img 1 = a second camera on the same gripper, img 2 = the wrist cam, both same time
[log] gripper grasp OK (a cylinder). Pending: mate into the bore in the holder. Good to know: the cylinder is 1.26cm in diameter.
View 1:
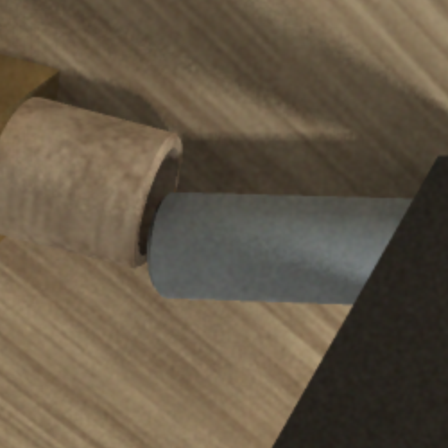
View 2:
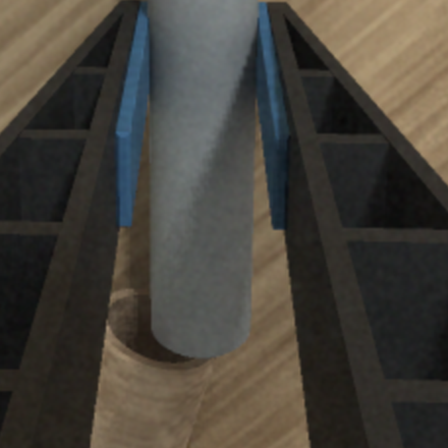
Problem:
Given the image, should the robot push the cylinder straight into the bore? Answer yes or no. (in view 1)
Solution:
No. Swing the cylinder's rear end 12° toward the bottom of the picture and 10° further from the camera, pivoting on its tip. Move the cylinder 0.5 cm toward the top of the picture and 0.2 cm nearer to the camera. Then guide it straight in.
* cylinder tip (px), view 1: (165, 244)
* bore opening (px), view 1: (159, 201)
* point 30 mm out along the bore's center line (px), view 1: (404, 265)
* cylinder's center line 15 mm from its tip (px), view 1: (288, 248)
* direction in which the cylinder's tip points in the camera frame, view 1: [-1.00, -0.02, 0.07]
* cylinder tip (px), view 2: (200, 329)
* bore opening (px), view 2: (157, 327)
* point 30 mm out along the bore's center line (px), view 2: (223, 116)
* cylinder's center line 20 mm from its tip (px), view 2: (201, 186)
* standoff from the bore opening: 0.2 cm
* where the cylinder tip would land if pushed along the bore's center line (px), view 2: (197, 340)
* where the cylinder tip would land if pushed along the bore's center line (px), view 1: (151, 241)
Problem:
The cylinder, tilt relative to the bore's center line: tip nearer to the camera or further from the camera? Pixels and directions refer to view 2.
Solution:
further
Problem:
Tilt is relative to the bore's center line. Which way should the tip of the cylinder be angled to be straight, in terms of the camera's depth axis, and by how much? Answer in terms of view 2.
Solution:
Toward the camera, 4°
